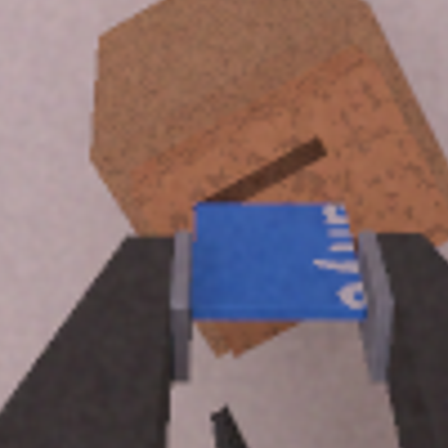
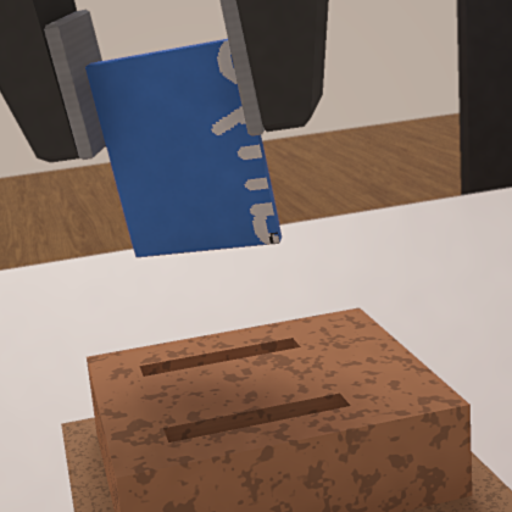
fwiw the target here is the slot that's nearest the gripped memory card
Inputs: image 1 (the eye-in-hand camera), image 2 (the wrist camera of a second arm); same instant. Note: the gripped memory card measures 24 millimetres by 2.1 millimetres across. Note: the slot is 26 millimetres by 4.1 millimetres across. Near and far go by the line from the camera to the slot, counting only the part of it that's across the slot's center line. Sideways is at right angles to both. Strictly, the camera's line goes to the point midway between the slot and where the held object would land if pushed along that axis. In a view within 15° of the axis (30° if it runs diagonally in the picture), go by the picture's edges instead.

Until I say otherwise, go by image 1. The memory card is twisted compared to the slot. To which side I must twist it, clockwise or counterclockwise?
Counterclockwise

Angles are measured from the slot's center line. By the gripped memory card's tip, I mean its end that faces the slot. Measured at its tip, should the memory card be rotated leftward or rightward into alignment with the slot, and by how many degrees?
Leftward, 7.5°

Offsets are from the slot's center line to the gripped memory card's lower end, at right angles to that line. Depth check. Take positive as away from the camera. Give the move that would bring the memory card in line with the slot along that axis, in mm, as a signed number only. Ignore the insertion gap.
+1.4

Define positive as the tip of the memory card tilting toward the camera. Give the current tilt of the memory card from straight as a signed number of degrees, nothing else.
3.5

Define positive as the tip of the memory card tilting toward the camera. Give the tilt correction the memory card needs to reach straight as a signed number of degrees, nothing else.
-3.5

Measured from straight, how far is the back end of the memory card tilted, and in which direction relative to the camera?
3.5°, away from the camera
